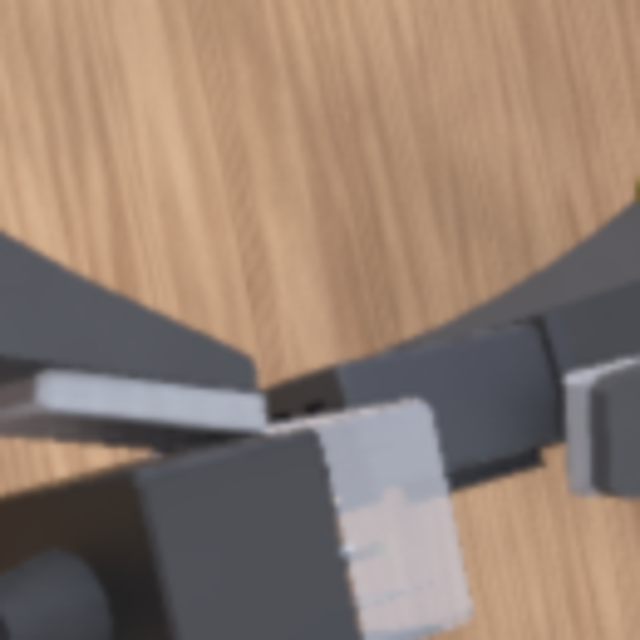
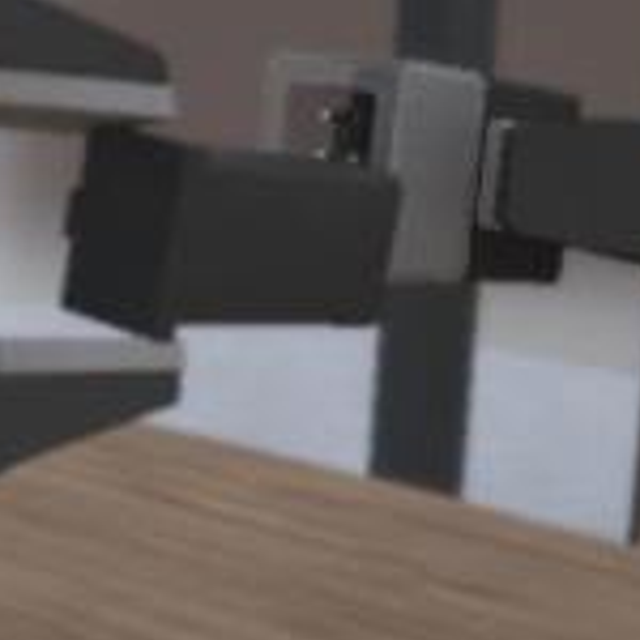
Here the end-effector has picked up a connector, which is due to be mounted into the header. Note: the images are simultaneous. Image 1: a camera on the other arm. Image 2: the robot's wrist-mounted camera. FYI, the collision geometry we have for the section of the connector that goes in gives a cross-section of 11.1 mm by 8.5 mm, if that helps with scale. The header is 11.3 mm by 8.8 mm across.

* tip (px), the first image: (295, 446)
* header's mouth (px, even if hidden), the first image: (354, 522)
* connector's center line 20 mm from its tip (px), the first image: (485, 398)
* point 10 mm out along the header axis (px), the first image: (454, 492)
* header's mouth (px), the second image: (323, 161)
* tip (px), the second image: (349, 241)
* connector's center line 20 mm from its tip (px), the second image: (151, 231)
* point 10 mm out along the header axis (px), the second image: (231, 152)
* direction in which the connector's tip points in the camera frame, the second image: [0.74, -0.08, 0.67]
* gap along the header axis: 2.1 mm
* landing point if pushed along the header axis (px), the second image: (367, 242)
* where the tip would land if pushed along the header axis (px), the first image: (272, 452)
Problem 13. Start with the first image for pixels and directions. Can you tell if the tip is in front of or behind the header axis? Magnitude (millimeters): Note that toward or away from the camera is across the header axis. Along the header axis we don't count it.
behind, 5.1 mm
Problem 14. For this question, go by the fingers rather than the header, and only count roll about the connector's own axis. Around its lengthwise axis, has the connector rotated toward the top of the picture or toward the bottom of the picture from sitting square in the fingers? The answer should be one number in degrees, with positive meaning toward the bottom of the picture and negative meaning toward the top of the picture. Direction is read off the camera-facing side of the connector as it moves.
-17
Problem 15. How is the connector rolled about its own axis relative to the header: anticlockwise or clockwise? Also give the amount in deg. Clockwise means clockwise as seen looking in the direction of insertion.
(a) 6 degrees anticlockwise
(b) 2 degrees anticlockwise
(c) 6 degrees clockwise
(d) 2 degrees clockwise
c
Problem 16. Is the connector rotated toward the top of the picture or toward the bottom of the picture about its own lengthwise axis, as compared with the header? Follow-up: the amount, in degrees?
up, 6 degrees
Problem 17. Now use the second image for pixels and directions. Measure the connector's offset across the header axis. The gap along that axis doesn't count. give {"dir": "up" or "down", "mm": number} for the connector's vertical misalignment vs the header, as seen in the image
{"dir": "down", "mm": 5.8}
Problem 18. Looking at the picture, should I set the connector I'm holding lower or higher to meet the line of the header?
higher
